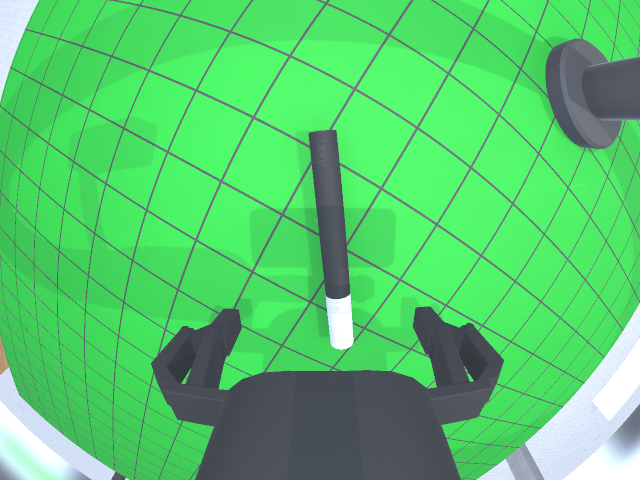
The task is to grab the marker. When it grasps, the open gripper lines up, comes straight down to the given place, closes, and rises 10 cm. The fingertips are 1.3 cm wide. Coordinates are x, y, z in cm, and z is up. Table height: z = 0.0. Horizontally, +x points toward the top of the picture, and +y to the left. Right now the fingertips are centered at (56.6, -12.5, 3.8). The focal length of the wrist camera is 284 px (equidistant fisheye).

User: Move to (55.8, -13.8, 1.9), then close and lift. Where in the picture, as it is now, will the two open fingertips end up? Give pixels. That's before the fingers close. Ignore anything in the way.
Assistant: (268, 314) and (423, 310)

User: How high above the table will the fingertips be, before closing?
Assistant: 1.9 cm

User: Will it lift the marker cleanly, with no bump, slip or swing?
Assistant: No

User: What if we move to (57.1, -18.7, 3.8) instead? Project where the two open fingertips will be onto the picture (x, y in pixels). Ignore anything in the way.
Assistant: (348, 314) and (503, 303)

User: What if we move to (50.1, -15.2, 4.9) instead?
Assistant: (289, 410) and (437, 402)
